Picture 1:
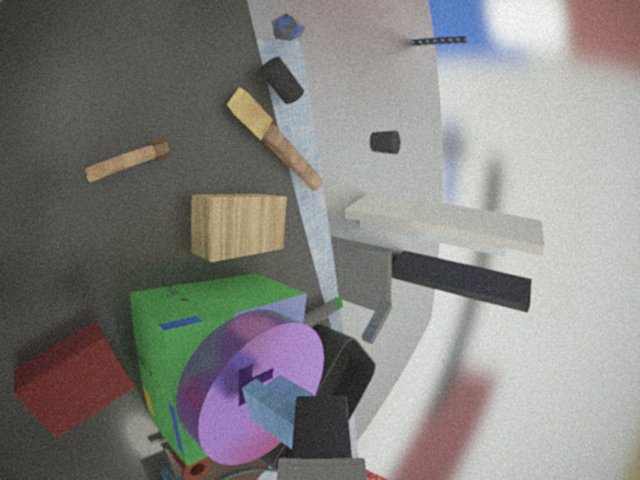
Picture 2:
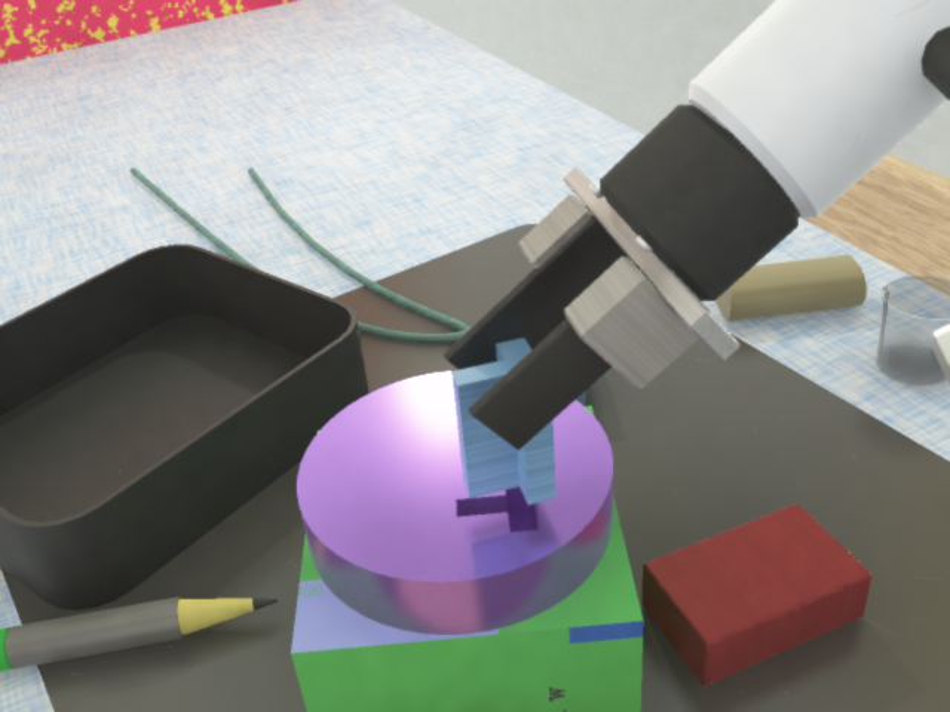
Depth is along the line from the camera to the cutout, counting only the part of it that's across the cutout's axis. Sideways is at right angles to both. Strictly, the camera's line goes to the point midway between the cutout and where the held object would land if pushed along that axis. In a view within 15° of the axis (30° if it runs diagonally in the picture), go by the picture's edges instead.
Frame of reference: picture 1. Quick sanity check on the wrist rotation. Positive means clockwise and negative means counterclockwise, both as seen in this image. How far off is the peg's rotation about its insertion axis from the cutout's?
-13°
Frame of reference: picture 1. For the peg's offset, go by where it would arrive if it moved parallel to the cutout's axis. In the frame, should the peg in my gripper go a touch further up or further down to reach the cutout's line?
up
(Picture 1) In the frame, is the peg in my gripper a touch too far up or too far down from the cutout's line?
down
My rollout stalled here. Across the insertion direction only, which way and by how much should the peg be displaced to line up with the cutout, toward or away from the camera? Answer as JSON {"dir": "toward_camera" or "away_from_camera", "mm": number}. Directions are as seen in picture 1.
{"dir": "away_from_camera", "mm": 2}
